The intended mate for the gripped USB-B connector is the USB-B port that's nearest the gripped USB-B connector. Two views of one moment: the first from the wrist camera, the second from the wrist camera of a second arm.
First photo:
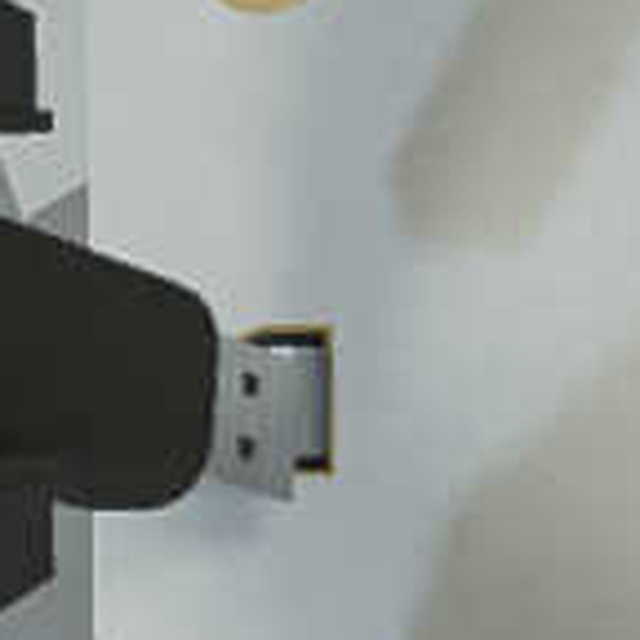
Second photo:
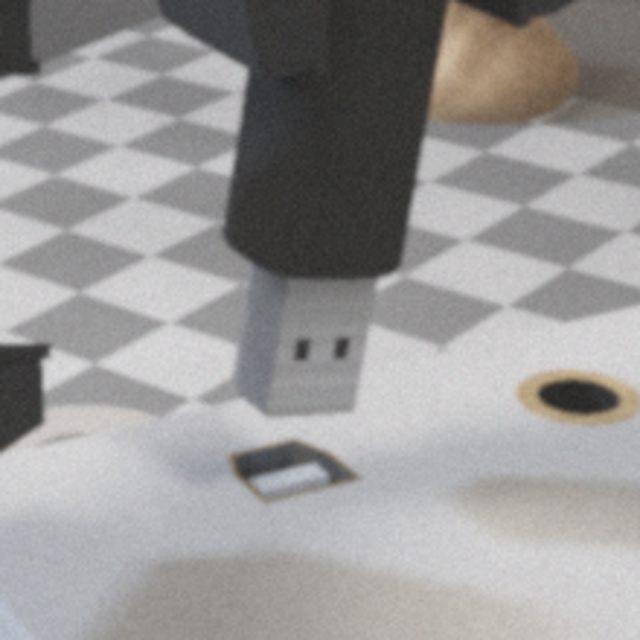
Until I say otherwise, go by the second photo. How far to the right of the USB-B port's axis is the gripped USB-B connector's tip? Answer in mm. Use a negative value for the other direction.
-0.2
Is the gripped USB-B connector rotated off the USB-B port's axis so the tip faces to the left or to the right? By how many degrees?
9 degrees left
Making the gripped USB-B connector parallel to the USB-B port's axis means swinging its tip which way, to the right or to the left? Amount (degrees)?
9 degrees right
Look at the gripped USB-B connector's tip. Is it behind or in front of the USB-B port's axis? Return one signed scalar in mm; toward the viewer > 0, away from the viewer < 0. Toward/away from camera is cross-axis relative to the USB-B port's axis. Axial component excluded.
3.2
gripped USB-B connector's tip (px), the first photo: [242, 433]
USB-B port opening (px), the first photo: [271, 401]
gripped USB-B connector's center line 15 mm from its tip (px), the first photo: [101, 387]
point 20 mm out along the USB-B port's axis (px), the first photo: [90, 403]
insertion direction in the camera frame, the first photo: [0.63, 0.05, 0.77]
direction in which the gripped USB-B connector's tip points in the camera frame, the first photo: [0.63, 0.22, 0.74]
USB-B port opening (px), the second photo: [287, 468]
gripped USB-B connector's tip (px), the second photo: [285, 397]
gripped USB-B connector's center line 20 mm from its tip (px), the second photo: [326, 158]
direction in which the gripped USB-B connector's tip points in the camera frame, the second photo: [-0.09, 0.96, 0.28]
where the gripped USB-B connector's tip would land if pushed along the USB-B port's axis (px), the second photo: [285, 488]
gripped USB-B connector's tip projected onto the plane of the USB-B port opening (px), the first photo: [312, 431]
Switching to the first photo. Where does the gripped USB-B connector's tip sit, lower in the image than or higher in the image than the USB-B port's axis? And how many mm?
1.8 mm lower
